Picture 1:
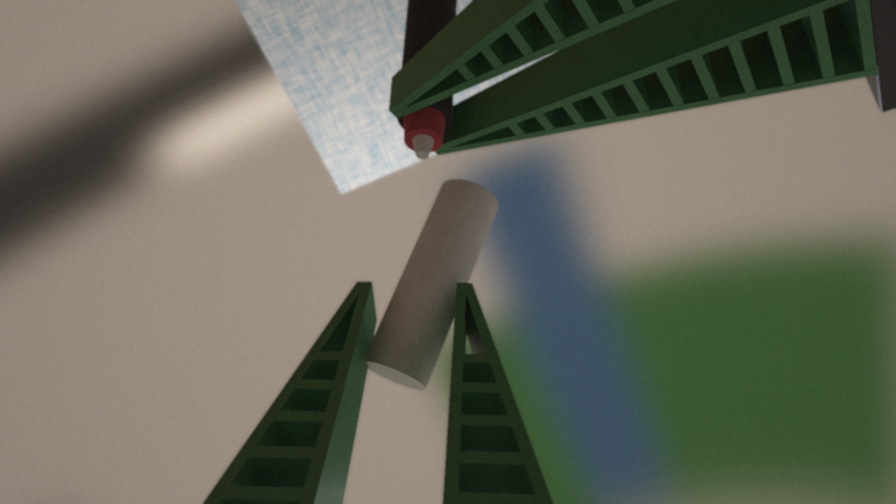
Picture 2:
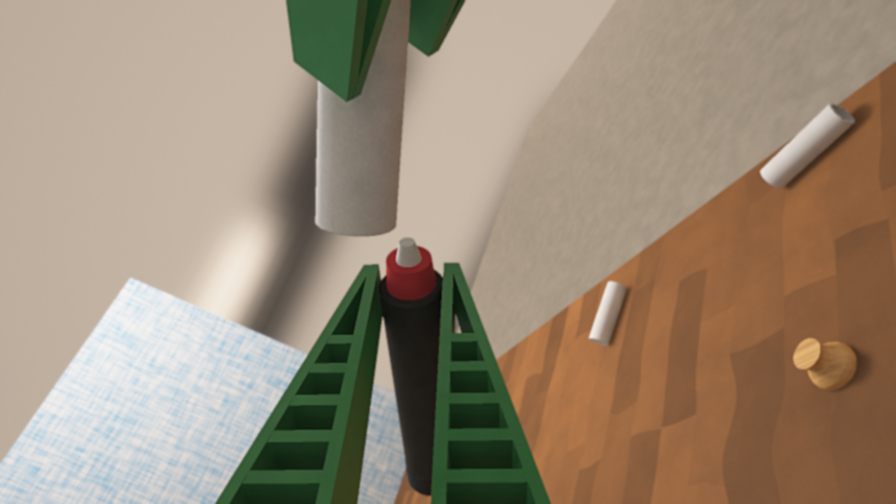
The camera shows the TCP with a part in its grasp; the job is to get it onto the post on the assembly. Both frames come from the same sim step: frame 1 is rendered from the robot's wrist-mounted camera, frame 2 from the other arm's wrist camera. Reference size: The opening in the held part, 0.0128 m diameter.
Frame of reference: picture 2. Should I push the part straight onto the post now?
No. Tilt the part's tail end 10.5° to the left and 16.7° toward the viewer, pivoting on its leading end. Move the part 10.0 mm to the right and 8.6 mm away from the viewer. Then guide it straight on.
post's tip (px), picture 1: [422, 155]
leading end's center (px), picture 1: [469, 196]
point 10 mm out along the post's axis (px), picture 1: [420, 185]
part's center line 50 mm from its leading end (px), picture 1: [395, 372]
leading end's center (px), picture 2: [356, 224]
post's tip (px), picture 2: [406, 241]
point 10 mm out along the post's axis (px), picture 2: [402, 204]
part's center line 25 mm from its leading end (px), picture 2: [361, 96]
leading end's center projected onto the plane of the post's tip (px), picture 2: [364, 271]
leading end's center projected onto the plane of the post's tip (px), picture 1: [470, 158]

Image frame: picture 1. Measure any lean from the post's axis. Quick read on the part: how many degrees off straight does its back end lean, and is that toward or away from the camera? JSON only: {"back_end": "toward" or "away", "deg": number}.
{"back_end": "away", "deg": 5.1}

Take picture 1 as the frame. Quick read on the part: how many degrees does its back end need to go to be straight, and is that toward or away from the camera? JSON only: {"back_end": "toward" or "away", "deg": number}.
{"back_end": "toward", "deg": 5.1}

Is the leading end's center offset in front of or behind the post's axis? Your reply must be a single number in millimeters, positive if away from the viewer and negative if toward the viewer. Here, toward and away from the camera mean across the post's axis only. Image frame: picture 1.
+0.5
